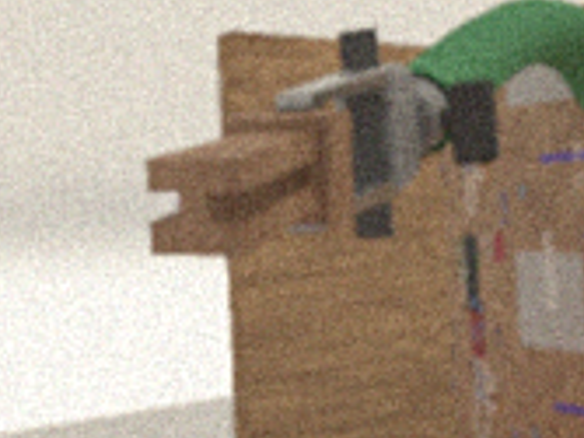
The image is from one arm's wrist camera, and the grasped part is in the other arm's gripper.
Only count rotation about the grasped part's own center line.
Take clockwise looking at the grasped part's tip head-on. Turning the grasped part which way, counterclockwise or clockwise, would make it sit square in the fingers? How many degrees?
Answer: Counterclockwise, 3°
